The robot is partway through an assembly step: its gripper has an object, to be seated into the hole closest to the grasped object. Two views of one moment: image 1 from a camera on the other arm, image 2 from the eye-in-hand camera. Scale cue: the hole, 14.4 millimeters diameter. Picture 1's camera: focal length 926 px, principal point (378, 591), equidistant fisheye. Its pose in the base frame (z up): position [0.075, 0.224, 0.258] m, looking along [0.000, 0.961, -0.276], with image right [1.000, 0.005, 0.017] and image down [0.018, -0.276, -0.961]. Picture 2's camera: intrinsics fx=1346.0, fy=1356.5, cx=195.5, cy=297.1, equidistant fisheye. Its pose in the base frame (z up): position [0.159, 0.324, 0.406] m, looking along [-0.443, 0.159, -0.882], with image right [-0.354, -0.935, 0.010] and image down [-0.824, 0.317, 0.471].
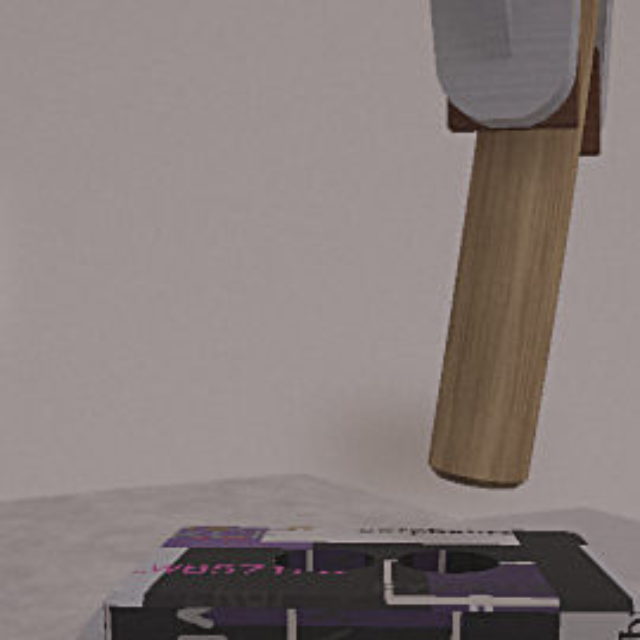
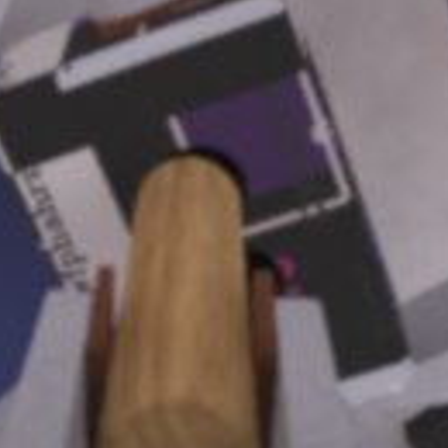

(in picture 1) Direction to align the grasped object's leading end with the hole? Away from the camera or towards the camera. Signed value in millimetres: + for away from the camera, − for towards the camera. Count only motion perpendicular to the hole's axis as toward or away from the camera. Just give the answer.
-0.5
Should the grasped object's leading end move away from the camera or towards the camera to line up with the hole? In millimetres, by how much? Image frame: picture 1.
Towards, 0.5 mm
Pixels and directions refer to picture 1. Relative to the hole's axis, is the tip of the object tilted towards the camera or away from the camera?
Away
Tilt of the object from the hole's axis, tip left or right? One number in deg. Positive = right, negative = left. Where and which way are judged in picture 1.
-8
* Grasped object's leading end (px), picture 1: (476, 480)
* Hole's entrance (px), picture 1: (448, 561)
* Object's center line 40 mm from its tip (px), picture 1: (521, 191)
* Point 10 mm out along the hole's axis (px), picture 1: (450, 490)
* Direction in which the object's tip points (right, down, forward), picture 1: [-0.14, 0.94, 0.30]
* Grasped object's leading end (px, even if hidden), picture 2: (188, 204)
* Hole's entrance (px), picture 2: (199, 191)
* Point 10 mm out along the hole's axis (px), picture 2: (198, 221)
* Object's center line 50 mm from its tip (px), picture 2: (182, 350)
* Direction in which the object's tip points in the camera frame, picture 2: [0.01, -0.36, 0.93]
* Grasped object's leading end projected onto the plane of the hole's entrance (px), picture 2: (189, 170)
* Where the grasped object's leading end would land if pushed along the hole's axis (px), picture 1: (473, 561)
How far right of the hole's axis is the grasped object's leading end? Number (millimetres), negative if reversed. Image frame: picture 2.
-1.5
